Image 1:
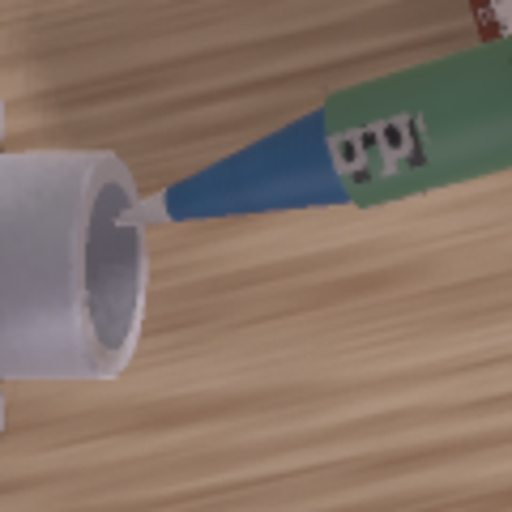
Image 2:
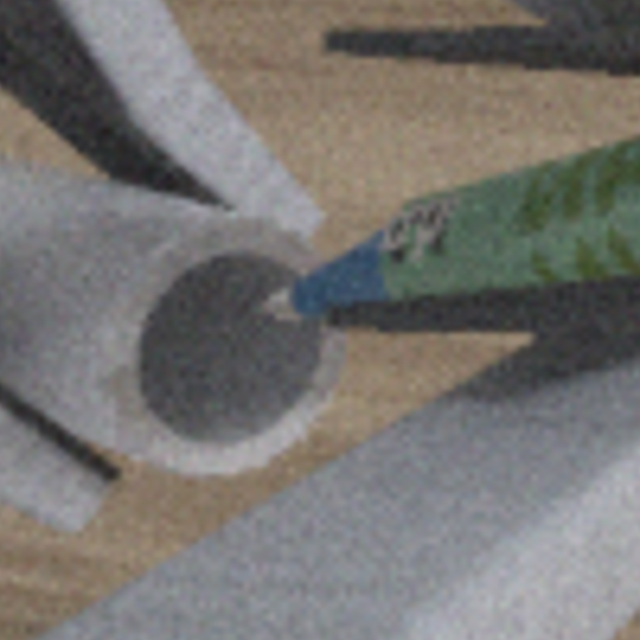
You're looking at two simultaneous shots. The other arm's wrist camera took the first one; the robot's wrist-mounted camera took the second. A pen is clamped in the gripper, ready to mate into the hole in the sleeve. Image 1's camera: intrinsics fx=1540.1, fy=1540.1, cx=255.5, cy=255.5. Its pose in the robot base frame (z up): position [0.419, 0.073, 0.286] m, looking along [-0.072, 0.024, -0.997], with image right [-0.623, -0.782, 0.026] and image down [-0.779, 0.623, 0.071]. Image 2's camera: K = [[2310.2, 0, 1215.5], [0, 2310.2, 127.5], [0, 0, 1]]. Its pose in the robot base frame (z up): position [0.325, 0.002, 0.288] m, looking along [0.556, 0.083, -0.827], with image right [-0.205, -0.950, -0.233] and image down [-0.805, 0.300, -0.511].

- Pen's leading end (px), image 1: (116, 221)
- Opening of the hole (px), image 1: (113, 265)
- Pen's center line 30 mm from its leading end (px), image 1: (468, 114)
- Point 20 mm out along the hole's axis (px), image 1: (359, 266)
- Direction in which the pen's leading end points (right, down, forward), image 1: [-0.89, 0.25, 0.38]
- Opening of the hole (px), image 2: (232, 349)
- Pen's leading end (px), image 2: (266, 307)
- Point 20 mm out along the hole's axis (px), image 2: (397, 402)
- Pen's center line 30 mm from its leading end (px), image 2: (534, 241)
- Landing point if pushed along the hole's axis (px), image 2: (264, 307)
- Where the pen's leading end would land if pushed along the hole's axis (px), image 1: (113, 221)

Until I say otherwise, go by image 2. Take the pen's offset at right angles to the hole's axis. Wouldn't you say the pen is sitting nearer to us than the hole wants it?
No

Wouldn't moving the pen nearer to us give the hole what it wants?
Yes

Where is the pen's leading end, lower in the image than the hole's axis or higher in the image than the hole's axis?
Higher

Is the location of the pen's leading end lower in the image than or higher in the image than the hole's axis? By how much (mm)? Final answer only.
Higher, 3.4 mm

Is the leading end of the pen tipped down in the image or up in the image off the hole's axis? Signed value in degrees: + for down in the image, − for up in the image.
17

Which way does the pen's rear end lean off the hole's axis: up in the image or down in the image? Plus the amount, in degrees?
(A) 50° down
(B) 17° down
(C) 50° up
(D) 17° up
D
